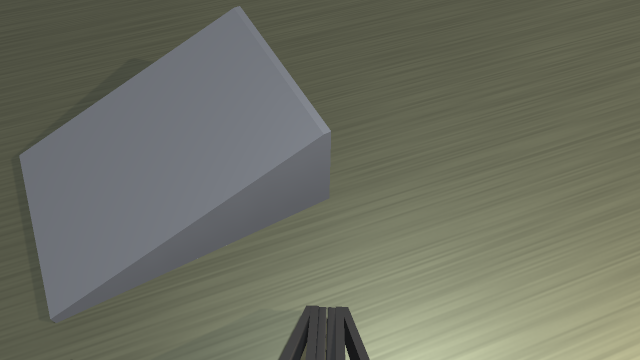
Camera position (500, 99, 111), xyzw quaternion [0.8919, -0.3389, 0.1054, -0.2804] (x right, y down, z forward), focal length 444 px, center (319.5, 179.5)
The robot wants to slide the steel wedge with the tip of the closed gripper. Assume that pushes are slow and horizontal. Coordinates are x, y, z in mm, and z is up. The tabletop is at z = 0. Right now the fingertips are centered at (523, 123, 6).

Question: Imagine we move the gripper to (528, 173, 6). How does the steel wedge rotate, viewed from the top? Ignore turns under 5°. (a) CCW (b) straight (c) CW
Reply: b
